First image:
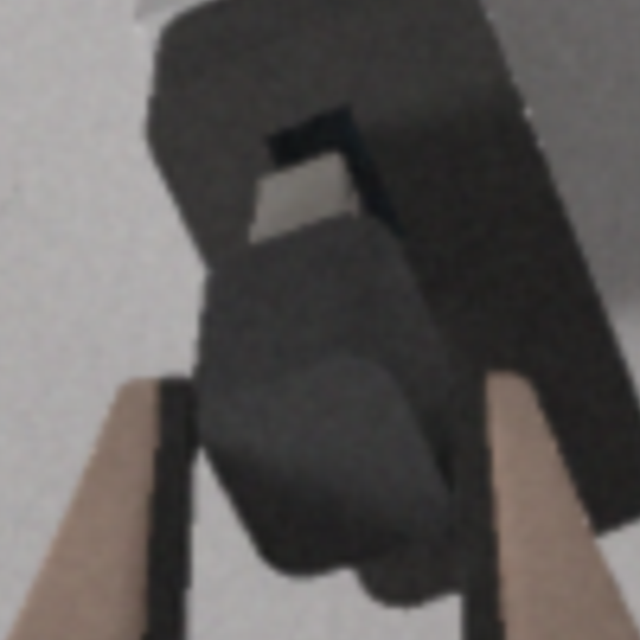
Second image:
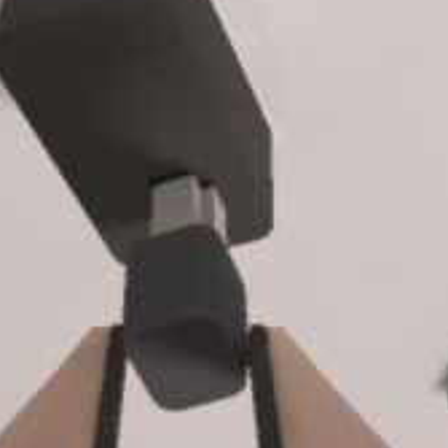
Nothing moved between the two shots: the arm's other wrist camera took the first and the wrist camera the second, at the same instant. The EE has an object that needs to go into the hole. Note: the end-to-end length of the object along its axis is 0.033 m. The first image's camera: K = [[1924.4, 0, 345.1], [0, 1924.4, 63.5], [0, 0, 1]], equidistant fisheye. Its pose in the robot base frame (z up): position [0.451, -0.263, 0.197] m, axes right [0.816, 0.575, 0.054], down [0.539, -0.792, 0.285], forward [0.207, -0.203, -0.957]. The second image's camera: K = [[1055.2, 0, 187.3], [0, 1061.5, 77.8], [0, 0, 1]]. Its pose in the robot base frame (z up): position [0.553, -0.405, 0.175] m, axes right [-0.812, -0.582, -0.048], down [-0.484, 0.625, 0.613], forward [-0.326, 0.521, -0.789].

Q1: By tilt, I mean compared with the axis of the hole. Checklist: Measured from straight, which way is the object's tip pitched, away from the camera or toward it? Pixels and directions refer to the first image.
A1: The tip is pitched 6° toward the camera.

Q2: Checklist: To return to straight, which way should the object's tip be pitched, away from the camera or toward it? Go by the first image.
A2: The tip should be pitched 6° away from the camera.

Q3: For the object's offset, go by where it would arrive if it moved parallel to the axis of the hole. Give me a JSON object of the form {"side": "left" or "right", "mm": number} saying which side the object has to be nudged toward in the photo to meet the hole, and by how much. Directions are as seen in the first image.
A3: {"side": "right", "mm": 1.0}

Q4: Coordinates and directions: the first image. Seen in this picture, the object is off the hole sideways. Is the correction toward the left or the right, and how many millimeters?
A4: Toward the right, 1.0 mm

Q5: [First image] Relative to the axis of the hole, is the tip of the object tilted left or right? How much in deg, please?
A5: right, 3°

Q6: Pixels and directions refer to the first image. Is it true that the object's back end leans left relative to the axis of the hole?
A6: yes

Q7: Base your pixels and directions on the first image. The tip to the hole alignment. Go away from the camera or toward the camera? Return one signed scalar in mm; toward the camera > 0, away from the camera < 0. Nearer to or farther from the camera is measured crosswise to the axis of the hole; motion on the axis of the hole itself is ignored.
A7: 1.8

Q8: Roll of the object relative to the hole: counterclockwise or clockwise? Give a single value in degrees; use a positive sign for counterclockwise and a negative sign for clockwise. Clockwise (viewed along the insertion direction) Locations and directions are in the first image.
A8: 0

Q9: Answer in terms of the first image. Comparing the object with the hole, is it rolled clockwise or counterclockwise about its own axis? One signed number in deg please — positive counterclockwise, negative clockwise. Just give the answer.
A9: 0
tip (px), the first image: (326, 225)
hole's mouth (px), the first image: (334, 187)
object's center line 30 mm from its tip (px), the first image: (326, 442)
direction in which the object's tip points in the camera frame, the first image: [-0.01, -0.40, 0.92]
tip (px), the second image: (186, 207)
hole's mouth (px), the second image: (182, 200)
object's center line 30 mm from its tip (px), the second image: (186, 346)
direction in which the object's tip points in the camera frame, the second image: [0.00, -0.52, 0.86]
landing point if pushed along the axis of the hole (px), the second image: (187, 191)
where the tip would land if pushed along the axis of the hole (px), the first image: (324, 209)

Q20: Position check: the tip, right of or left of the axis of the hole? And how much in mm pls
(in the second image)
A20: right, 0.7 mm

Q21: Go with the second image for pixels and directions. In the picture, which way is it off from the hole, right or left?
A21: right
